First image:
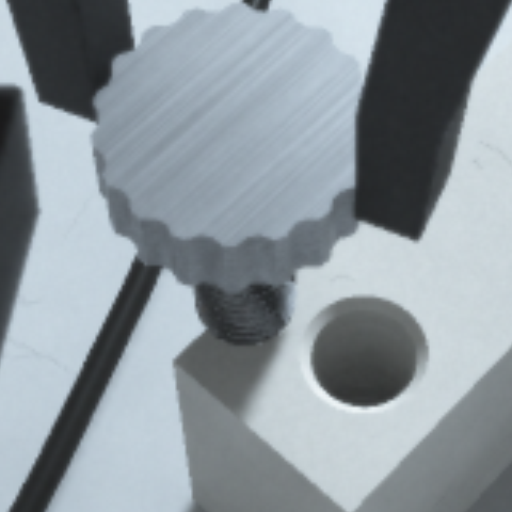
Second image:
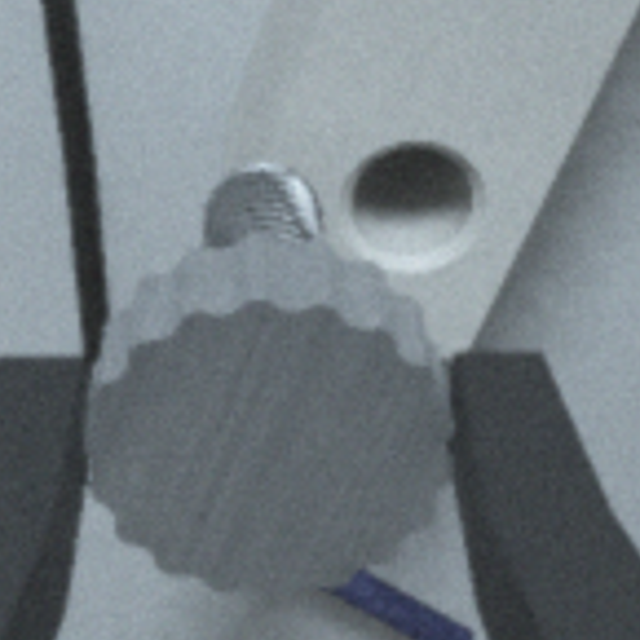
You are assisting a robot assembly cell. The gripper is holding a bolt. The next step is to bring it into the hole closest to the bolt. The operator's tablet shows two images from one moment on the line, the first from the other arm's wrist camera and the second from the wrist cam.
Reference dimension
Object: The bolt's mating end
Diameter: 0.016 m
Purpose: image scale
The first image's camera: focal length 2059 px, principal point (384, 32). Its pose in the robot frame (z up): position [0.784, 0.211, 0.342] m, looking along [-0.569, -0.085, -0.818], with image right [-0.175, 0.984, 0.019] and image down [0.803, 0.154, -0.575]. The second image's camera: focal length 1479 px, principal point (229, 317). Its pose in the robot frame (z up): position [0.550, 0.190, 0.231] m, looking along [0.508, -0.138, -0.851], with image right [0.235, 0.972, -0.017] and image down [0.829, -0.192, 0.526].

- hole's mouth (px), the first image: (364, 353)
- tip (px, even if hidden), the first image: (246, 302)
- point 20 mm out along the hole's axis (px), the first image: (365, 292)
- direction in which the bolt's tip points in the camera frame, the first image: [-0.02, 0.57, 0.82]
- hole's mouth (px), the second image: (412, 208)
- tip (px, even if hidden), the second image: (263, 213)
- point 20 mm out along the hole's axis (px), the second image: (426, 283)
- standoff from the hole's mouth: 1.4 mm
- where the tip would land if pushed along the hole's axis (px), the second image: (263, 208)
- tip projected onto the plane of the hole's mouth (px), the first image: (246, 306)

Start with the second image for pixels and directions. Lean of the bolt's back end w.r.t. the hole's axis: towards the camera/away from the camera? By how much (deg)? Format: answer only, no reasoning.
0°

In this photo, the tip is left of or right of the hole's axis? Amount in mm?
left, 19.9 mm

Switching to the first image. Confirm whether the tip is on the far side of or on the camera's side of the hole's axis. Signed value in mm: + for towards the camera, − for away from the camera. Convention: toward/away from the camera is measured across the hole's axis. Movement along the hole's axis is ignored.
-8.7

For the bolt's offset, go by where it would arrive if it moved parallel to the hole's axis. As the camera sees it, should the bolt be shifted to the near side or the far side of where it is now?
the near side
